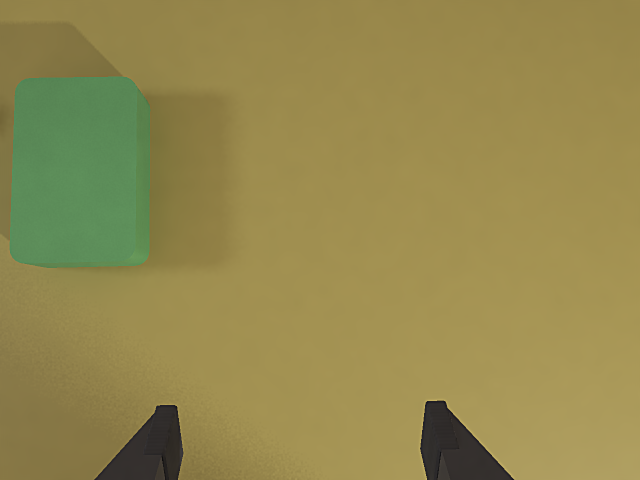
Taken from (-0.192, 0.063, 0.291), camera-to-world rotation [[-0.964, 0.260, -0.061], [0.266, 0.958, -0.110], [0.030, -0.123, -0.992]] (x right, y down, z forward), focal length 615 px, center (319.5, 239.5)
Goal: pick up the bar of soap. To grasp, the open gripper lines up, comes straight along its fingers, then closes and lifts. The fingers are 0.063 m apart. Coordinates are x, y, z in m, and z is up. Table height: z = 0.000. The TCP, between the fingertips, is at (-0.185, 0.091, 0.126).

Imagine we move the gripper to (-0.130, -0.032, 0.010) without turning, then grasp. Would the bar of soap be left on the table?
Yes

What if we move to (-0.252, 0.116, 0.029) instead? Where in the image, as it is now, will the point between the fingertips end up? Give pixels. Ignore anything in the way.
(471, 401)

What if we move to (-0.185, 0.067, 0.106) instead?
(281, 336)

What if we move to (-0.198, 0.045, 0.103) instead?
(305, 255)

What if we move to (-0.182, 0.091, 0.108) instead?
(292, 419)

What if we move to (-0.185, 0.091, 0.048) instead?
(302, 391)

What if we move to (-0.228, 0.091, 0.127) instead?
(461, 382)

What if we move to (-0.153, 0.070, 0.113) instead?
(172, 379)

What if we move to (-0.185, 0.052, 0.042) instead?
(276, 293)
